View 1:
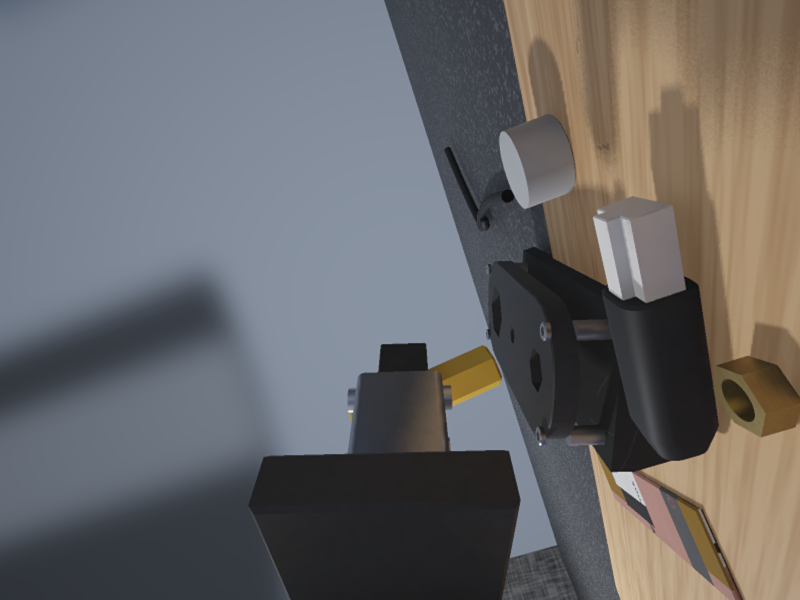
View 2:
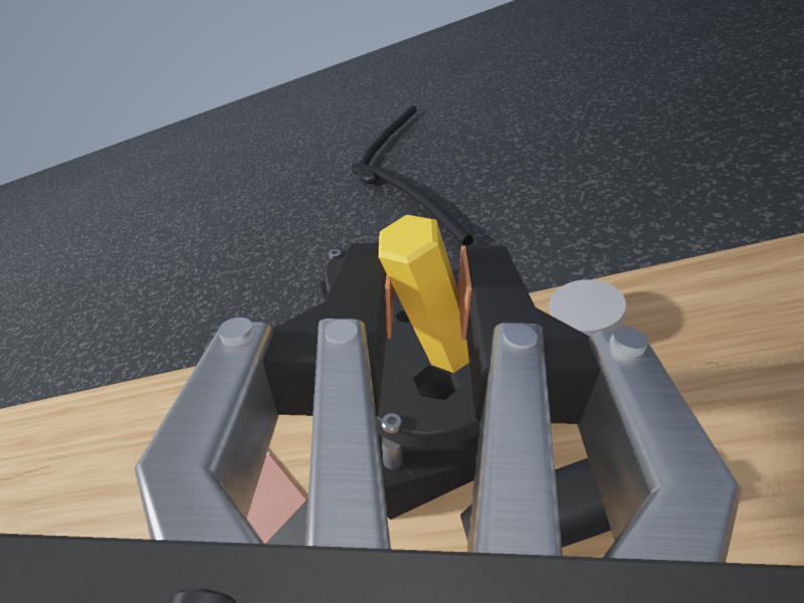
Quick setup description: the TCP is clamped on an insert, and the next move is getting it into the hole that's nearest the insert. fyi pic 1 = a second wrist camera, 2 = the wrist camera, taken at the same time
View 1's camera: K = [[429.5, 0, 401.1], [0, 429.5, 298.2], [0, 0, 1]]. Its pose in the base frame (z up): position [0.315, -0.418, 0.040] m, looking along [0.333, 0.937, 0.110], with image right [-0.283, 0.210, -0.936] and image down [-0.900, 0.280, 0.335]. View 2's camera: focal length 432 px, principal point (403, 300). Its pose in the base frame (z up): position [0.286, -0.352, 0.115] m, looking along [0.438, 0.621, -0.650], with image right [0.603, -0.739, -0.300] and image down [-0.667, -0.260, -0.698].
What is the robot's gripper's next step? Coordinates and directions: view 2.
Swing the insert's rear end 14 degrees right and 17 degrees to the far side, pivoting on its tip. Roll it 19 degrees counterclockwise, as seen from its rear end. Shift the insert 3 mm left and 1 mm to the far side. Then slide it straight in.

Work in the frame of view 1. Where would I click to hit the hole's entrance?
(535, 369)

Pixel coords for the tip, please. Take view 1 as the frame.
(493, 363)

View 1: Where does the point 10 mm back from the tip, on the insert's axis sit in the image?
(460, 379)

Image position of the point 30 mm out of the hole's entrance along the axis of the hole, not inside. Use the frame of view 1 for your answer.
(426, 372)

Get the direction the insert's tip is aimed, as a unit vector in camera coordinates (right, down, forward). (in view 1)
[0.92, -0.40, 0.03]

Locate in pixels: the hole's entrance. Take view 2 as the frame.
(436, 382)

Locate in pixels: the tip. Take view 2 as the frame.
(452, 352)

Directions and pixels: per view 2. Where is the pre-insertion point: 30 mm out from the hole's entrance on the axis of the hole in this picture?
(442, 288)

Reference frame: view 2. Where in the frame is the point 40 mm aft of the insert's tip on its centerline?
(407, 237)

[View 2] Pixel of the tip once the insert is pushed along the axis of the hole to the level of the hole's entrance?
(449, 384)

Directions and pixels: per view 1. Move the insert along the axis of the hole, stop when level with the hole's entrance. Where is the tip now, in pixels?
(538, 362)
